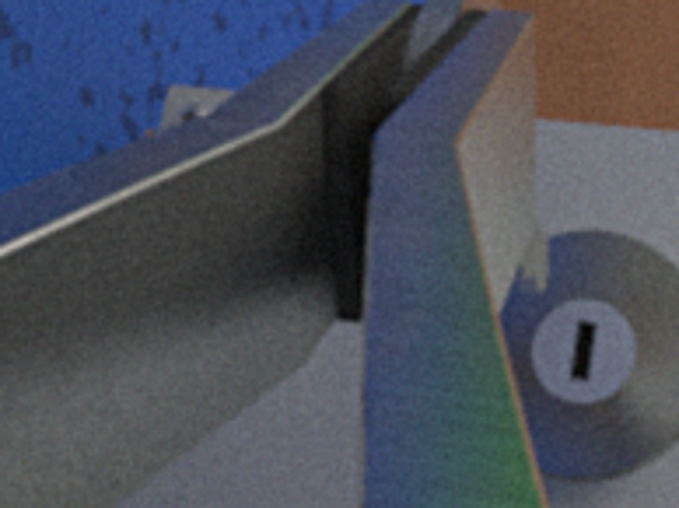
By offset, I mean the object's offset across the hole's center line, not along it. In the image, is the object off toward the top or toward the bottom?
Top
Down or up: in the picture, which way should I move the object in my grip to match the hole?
down
